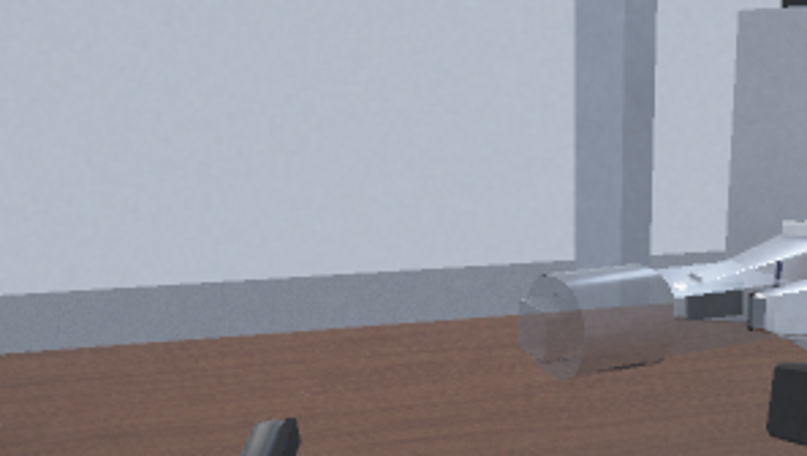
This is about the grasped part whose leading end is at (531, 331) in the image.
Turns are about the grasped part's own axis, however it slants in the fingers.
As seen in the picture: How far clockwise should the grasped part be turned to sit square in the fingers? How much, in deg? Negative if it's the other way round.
-13
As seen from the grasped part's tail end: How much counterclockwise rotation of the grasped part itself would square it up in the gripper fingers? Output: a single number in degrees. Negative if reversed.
-13
